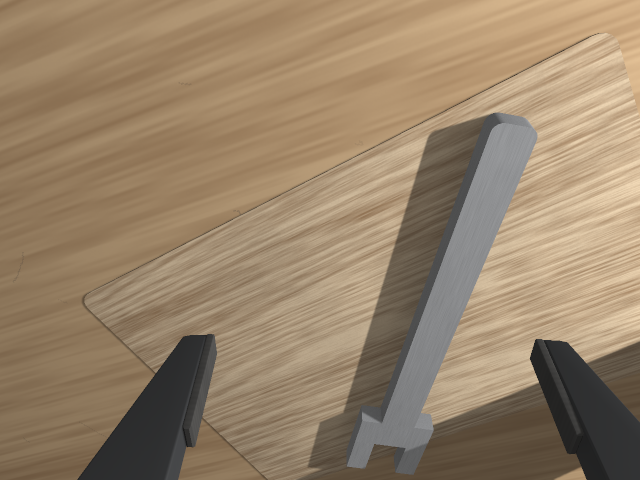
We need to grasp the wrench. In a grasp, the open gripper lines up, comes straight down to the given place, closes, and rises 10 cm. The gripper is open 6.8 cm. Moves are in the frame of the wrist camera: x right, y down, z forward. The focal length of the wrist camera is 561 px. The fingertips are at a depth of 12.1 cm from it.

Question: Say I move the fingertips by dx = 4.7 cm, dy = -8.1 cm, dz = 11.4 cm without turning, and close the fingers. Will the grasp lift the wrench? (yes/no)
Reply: no

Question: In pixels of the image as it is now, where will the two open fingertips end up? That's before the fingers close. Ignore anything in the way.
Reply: (379, 99) and (541, 101)

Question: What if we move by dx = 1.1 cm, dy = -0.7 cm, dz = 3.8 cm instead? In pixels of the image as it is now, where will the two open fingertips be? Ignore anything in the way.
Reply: (278, 295) and (519, 298)
